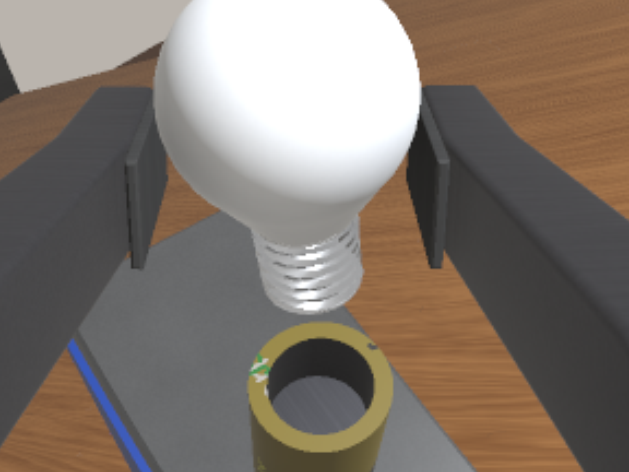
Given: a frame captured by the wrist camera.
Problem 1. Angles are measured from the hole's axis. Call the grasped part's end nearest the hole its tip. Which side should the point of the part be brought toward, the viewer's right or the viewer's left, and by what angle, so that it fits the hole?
The viewer's left, 7°

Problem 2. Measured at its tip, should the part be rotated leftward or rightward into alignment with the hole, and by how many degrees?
Leftward, 7°

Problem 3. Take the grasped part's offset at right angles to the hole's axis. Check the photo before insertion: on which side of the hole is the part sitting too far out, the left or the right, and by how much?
The left, 2.6 mm

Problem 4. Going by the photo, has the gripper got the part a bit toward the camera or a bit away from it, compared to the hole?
A bit away from the camera, 11.7 mm.

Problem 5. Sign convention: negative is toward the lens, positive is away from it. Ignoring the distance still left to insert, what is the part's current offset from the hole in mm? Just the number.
11.7

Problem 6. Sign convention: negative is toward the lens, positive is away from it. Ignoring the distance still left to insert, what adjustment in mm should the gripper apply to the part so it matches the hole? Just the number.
-11.7

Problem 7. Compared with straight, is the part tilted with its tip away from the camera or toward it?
It's tilted with its tip toward the camera.
